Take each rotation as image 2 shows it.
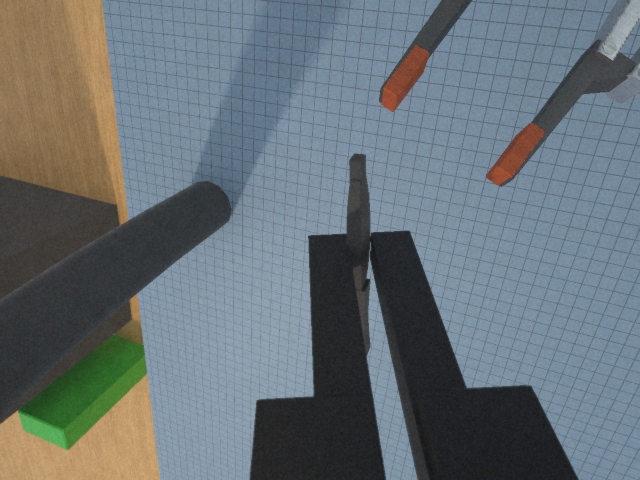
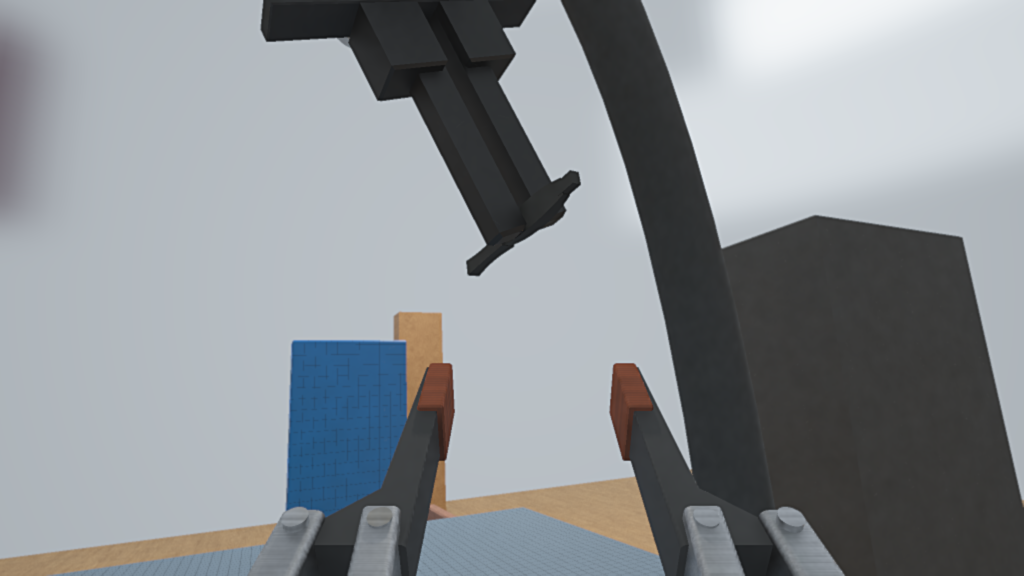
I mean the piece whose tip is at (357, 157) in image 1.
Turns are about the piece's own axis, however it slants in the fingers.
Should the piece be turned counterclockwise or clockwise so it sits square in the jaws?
Counterclockwise
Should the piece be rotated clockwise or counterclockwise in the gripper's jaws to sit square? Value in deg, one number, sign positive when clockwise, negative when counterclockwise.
-23
